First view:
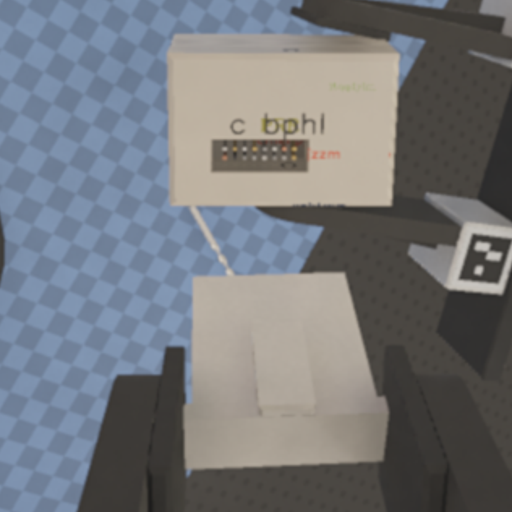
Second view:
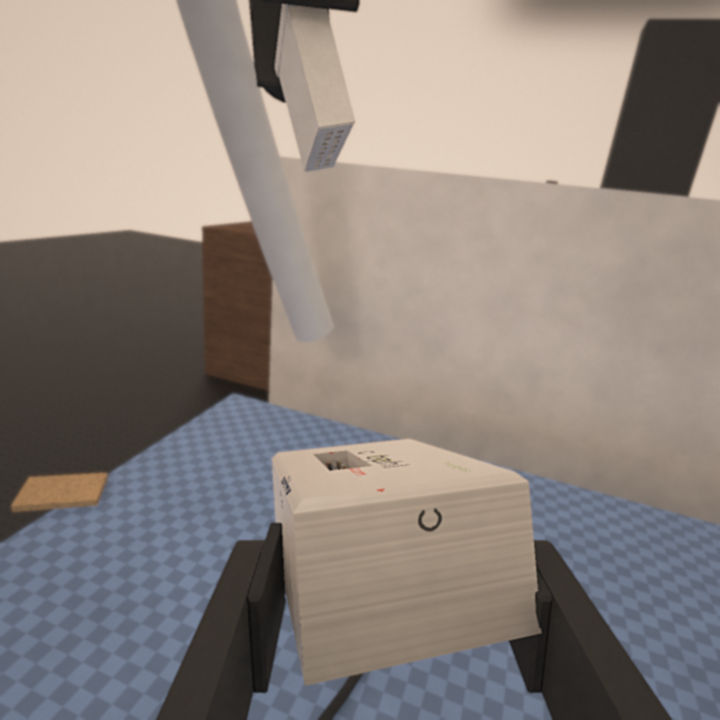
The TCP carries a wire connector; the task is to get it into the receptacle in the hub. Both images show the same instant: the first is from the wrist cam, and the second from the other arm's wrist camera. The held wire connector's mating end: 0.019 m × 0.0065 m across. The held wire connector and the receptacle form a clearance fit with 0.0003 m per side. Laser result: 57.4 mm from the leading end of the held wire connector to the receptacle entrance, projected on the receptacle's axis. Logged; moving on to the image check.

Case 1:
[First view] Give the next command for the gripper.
Swing the wire connector's tail end 12 deg toward the viewer, pivoting on its leading end. Shift the wire connector 1 mm to the right and 2 mm away from the viewer. Then guide it straight in.
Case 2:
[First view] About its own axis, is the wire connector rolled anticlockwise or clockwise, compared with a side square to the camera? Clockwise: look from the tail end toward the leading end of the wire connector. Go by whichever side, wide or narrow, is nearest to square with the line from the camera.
Clockwise
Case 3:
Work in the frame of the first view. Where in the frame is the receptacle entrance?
(259, 156)
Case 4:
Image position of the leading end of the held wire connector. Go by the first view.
(268, 293)
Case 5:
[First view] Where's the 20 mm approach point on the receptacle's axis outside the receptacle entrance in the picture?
(263, 194)
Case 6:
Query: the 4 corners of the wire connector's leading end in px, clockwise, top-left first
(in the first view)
(192, 275), (343, 271), (340, 311), (193, 315)
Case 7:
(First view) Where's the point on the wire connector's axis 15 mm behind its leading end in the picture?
(279, 386)
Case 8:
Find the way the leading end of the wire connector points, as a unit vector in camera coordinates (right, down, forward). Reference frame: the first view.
[-0.06, -0.42, 0.91]
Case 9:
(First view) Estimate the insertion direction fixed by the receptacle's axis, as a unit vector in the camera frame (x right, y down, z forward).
[-0.02, -0.23, 0.97]
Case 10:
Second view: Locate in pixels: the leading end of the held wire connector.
(327, 150)
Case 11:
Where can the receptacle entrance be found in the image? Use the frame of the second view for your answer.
(339, 459)
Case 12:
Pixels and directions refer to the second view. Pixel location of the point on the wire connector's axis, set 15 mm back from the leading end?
(307, 70)
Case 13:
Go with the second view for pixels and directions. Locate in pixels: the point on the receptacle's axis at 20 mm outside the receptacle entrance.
(332, 348)
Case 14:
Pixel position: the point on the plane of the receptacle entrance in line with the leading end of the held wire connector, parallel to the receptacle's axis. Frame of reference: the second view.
(349, 457)
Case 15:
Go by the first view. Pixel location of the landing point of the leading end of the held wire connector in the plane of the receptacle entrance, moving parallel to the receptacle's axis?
(256, 147)
